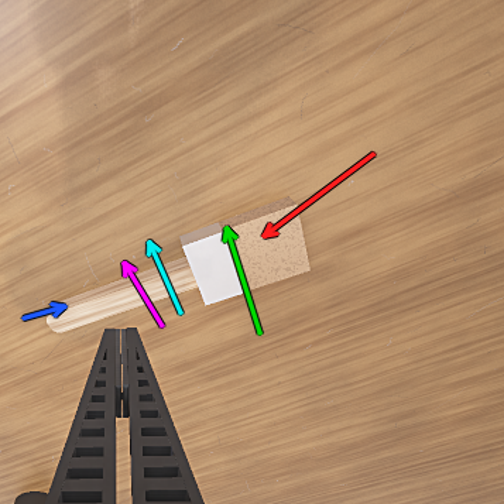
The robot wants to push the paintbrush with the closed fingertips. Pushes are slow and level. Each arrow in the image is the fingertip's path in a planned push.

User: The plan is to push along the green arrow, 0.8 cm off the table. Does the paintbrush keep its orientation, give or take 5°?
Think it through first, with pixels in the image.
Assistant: The push goes from [259, 333] to [226, 228].
In the image, it goes mostly up.
The center of mass is at [194, 270].
The push's line passes right of the center of mass.
Pushing up, right of the center of mass, turns it counterclockwise.
Answer: No
